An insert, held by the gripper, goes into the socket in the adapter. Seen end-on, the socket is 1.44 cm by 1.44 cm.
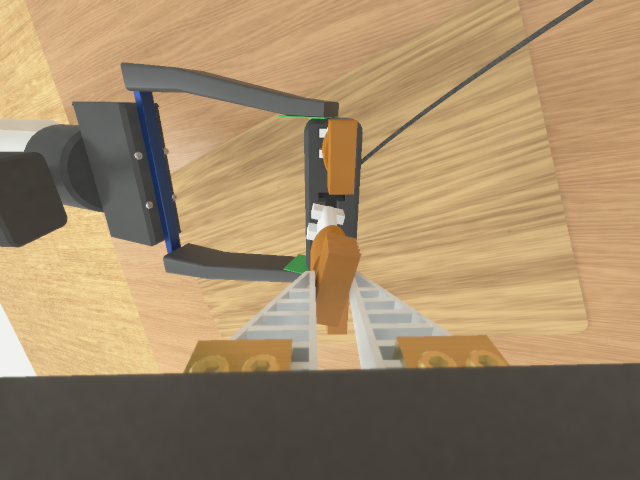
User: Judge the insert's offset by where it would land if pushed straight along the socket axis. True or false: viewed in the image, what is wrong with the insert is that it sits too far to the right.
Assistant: False
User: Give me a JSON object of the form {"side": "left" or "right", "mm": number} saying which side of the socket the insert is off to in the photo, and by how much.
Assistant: {"side": "left", "mm": 4.6}
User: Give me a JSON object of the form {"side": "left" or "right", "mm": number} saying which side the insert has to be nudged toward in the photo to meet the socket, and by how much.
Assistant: {"side": "right", "mm": 4.6}
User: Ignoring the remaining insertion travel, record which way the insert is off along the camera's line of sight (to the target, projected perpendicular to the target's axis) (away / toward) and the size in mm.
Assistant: Toward, 3.2 mm
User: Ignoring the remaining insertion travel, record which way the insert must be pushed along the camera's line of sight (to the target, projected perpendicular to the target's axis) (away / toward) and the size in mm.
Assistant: Away, 3.2 mm
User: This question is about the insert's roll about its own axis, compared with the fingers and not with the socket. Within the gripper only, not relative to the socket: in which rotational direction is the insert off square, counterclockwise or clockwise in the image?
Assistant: Clockwise
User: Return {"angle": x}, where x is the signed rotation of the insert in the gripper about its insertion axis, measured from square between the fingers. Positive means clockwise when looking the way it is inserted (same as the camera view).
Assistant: {"angle": 13}
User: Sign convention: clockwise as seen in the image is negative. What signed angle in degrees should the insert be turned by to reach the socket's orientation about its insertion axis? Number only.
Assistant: 13
